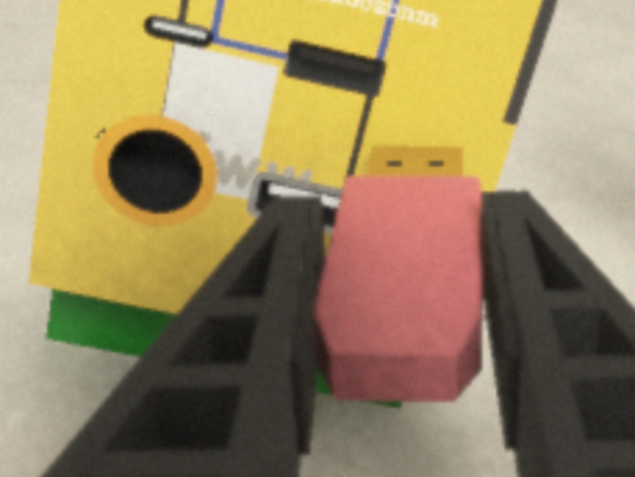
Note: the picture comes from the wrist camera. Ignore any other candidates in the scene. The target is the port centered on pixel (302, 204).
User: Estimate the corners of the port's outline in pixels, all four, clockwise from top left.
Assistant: [260, 178], [351, 198], [343, 229], [254, 210]
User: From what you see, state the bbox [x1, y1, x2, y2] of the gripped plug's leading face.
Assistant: [371, 145, 463, 176]
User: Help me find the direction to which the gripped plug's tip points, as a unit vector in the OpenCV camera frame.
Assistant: [0.06, -0.45, 0.89]
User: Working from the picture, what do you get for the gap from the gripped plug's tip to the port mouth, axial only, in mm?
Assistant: 1.6 mm
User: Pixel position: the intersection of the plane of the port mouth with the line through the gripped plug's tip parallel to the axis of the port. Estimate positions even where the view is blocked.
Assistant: [417, 156]
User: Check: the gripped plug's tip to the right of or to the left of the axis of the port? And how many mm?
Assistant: Right, 15.0 mm
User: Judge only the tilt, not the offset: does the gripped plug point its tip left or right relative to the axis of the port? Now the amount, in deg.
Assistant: Right, 4°
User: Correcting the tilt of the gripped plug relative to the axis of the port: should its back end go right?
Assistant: Yes
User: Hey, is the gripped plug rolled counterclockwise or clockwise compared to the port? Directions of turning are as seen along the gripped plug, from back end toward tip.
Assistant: Counterclockwise
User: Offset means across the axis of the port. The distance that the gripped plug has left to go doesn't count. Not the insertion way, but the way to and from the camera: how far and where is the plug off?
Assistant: 8.2 mm too close to the camera
